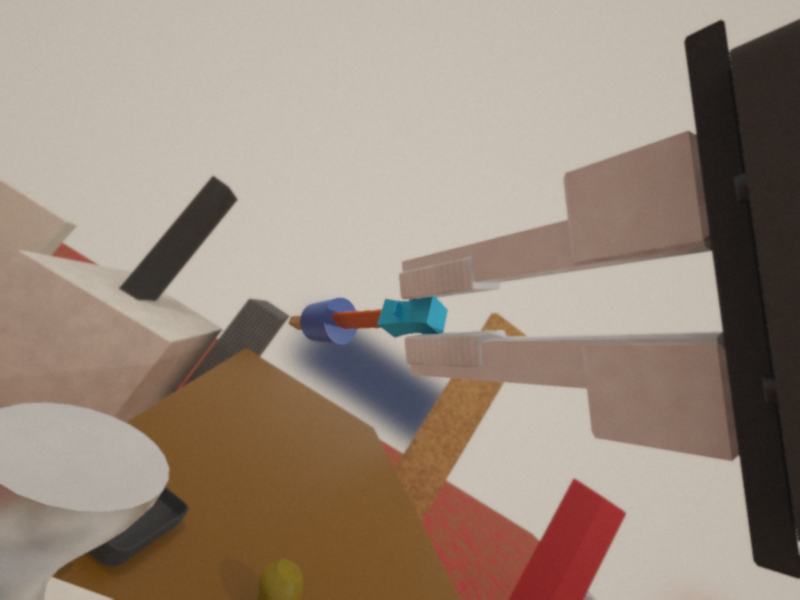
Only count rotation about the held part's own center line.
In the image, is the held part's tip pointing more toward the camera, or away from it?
away
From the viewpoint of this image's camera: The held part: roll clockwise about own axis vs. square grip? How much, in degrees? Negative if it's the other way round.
+30
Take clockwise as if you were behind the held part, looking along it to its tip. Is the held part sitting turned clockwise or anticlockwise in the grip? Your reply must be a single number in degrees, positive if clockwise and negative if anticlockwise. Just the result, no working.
+30
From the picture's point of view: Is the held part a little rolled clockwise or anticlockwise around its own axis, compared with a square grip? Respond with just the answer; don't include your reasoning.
clockwise
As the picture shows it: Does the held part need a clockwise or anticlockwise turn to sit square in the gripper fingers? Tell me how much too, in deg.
anticlockwise, 30 deg
